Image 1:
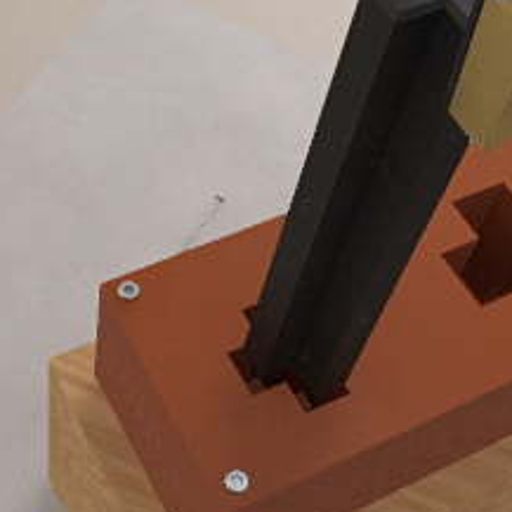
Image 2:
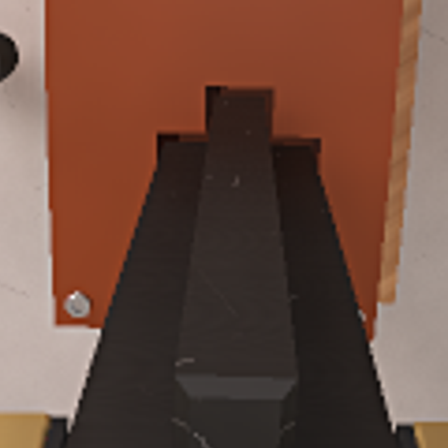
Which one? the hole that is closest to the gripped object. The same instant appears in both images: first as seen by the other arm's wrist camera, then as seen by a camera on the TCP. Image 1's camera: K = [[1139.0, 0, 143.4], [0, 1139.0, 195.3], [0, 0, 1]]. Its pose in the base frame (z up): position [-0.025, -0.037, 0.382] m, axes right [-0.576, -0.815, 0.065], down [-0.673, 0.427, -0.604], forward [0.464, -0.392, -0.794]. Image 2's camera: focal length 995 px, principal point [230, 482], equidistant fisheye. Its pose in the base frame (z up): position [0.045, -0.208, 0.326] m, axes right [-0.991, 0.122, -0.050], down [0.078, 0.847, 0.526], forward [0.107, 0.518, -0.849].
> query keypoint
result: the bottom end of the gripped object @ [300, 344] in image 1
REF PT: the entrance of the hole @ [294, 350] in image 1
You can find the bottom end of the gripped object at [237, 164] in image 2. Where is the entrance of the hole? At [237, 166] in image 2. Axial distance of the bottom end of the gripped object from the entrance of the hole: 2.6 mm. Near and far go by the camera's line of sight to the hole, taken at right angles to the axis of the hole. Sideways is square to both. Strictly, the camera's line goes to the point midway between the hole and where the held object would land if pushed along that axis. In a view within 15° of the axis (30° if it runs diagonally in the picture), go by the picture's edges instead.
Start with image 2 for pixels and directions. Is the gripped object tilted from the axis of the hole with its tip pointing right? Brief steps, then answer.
Tip at [237, 164]
50 mm back along its center line: [235, 243]
If it were straight, that would be at [222, 243]
The difference has a component of 13.7 px right
At about 6.82 px/mm, that's 13.7 / 6.82 = 2.0 mm
Its back end leans asin(2.0 / 50) = 2° that way, so its tip points left
=> no
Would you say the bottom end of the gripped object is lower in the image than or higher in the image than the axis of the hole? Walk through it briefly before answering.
Tip at [237, 164], hole at [237, 166]
Gap along the axis ≈ 2.6 mm
Pushed straight in, it lands at [237, 161]
Its miss has a component of 5.1 px toward the top of the picture
Scale that way ≈ 4.89 px/mm
Offset = 5.1 / 4.89 = 1.0 mm
=> higher
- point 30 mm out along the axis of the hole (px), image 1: [317, 285]
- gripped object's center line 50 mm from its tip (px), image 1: [346, 234]
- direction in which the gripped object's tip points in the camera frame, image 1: [-0.08, 0.57, 0.81]
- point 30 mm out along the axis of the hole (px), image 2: [229, 207]
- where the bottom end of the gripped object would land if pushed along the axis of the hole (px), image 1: [298, 349]
